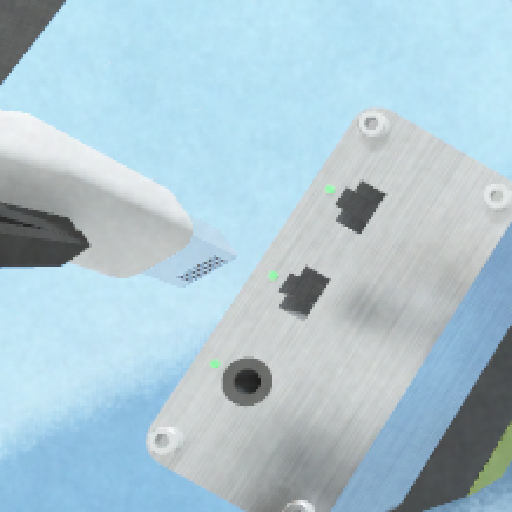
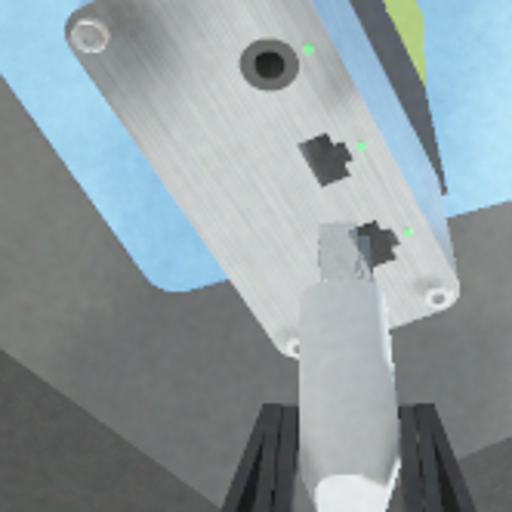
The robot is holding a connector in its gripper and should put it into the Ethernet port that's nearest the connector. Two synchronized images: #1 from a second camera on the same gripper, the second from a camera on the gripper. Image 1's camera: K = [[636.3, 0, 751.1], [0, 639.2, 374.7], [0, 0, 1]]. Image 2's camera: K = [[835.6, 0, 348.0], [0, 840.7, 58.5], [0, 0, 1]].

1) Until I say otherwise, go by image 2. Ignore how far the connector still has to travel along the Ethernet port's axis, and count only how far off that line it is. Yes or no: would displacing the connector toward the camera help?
No
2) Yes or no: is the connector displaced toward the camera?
Yes
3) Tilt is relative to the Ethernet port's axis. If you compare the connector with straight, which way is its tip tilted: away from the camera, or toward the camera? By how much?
Toward the camera, 5 degrees
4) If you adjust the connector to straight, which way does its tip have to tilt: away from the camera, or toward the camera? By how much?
Away from the camera, 5 degrees
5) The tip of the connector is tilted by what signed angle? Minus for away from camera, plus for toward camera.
+5°
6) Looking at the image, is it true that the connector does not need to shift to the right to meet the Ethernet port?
Yes
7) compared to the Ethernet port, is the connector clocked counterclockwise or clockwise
clockwise
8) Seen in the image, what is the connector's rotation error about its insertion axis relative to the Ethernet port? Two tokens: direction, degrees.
clockwise 25
